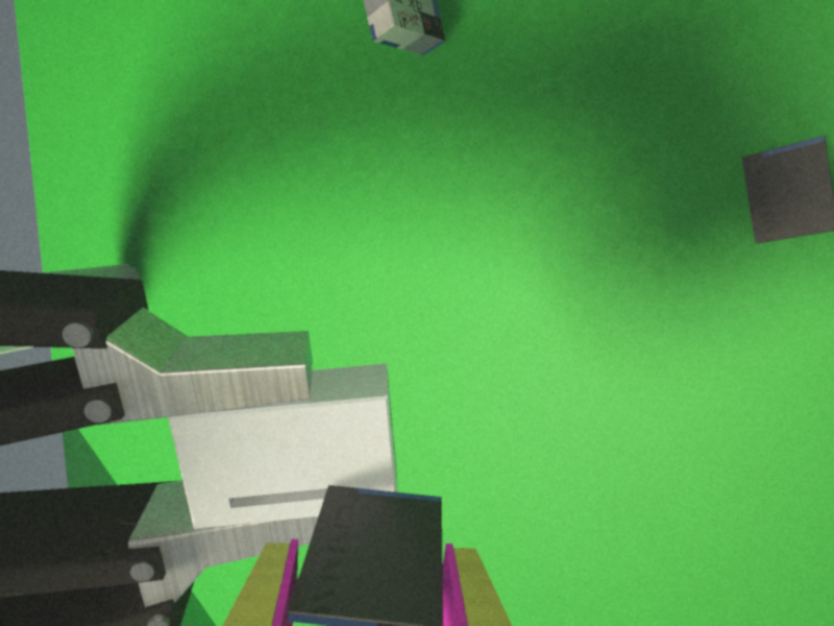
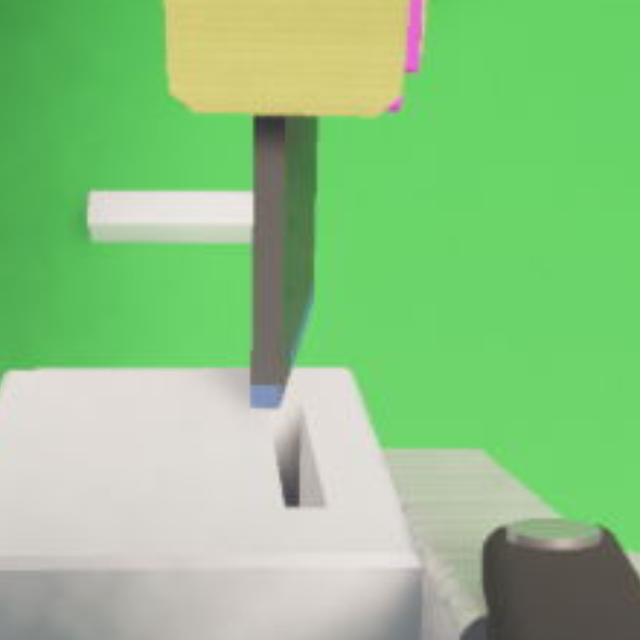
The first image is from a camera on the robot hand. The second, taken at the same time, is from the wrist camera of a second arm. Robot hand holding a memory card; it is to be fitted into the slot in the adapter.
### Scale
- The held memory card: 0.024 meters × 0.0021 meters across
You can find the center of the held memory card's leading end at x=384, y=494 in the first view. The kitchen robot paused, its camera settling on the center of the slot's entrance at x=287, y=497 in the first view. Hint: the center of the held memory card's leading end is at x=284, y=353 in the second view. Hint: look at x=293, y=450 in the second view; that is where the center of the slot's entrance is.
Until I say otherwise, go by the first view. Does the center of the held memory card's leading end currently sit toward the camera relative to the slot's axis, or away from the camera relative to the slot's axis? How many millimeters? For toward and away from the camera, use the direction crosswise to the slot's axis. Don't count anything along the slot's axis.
4.0 mm toward
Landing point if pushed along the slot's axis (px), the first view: x=384, y=489
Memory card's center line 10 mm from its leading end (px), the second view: x=286, y=224
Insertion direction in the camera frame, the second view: [0.01, 0.93, 0.35]
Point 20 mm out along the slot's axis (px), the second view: x=298, y=141
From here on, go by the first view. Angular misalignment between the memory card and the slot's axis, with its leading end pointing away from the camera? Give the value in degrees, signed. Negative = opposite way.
-1
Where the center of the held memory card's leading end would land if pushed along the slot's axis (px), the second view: x=283, y=374
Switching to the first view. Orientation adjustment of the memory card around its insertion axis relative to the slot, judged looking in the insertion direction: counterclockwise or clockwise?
counterclockwise
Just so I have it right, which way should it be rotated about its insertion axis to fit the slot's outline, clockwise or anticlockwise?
Anticlockwise
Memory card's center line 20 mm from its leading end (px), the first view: x=373, y=566
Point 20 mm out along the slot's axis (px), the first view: x=268, y=568
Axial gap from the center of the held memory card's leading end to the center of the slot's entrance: 1.6 mm
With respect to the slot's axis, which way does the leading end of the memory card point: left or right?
Right
